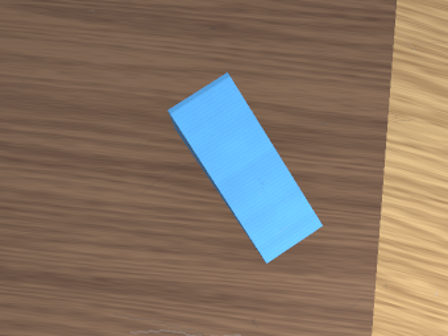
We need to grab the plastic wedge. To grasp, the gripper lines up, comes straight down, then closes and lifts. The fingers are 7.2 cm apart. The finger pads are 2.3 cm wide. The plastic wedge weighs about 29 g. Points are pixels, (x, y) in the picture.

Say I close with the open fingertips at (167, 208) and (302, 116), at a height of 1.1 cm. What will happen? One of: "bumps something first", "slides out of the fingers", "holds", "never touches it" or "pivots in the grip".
holds
